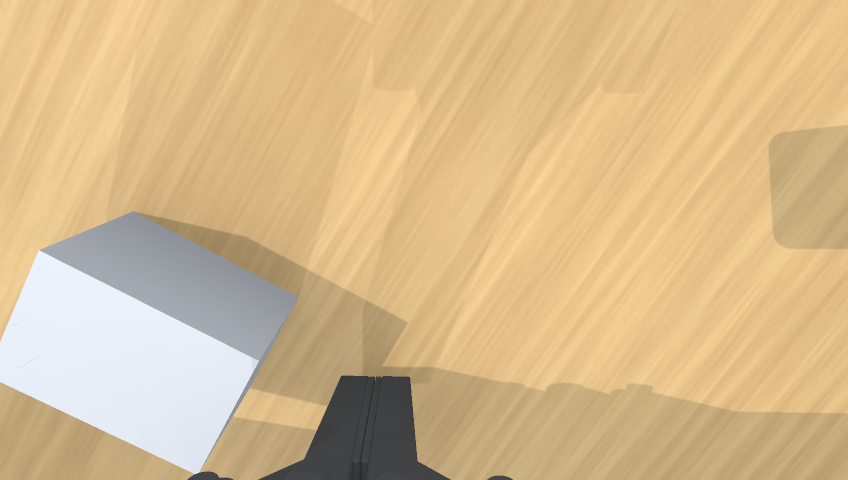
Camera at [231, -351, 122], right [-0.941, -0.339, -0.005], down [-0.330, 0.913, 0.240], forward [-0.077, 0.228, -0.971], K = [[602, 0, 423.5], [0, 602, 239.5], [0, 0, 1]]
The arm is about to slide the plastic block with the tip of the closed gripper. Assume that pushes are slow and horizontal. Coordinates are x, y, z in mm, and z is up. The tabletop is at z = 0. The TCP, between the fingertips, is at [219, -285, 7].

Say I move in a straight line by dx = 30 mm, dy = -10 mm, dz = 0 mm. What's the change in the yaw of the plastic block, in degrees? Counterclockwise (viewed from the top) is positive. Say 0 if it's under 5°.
21
